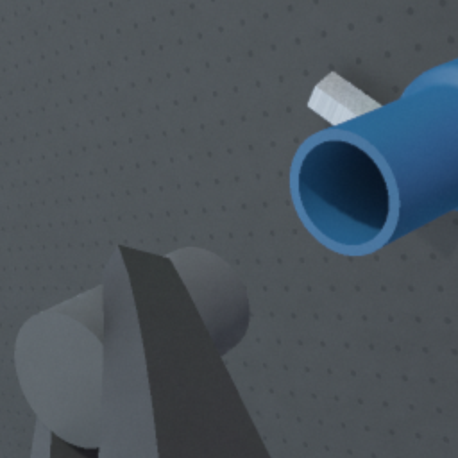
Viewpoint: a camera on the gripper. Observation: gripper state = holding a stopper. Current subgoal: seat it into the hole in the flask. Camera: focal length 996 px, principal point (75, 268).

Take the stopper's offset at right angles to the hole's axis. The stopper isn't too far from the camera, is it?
No, it isn't.
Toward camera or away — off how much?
0.6 mm toward the camera.
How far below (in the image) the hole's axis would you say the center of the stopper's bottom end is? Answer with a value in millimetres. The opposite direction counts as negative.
6.0
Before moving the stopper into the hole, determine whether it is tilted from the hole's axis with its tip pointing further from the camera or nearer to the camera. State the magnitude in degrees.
Further, 10°
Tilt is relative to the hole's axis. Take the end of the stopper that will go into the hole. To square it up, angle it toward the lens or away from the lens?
Toward the lens
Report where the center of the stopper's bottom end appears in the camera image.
(201, 300)
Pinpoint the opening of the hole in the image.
(342, 193)
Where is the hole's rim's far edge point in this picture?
(305, 211)
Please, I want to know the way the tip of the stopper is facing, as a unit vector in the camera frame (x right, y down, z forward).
[0.66, -0.32, 0.68]
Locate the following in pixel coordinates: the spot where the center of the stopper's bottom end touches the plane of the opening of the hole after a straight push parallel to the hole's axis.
(359, 221)
